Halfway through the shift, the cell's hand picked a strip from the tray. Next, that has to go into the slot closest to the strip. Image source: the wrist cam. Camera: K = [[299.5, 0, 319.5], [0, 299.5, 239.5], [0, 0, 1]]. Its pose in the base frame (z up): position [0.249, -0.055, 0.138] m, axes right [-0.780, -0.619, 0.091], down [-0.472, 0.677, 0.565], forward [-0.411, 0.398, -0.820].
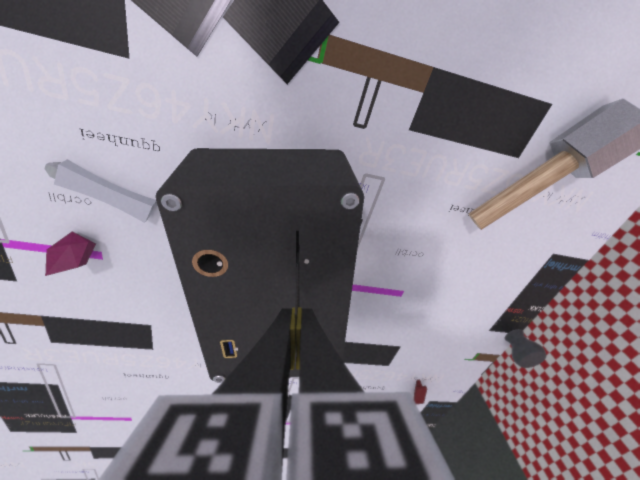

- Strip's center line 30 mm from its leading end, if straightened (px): (301, 339)
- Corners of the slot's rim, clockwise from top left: (295, 231), (299, 231), (299, 287), (296, 287)
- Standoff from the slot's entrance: 8.3 mm
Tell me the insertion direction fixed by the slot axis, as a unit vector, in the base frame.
[0.00, 0.00, -1.00]
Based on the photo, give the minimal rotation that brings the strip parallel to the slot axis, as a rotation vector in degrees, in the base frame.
[4, -1, 0]
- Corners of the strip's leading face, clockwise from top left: (297, 246), (299, 246), (299, 299), (297, 299)
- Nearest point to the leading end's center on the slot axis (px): (298, 274)
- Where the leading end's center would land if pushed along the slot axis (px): (297, 261)
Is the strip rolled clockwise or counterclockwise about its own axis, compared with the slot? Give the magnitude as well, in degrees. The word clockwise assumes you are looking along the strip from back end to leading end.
0°
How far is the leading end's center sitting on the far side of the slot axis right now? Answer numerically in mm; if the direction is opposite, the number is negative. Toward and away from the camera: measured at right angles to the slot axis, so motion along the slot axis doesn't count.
0.1
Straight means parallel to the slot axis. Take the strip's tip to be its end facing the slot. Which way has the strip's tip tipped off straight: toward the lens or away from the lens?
Toward the lens, by 3°.
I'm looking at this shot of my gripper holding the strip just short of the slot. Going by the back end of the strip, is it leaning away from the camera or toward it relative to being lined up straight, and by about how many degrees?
Away from the camera, 3°
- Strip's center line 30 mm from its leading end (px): (296, 342)
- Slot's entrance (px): (297, 261)
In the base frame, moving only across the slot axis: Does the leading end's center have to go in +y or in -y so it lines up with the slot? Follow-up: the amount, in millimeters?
0.0 mm
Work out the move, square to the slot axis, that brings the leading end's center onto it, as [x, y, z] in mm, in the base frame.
[0.1, 0.0, 0.0]
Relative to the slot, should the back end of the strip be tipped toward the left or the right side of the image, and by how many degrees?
Toward the right side, 3 degrees
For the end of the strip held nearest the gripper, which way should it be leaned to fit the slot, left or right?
right
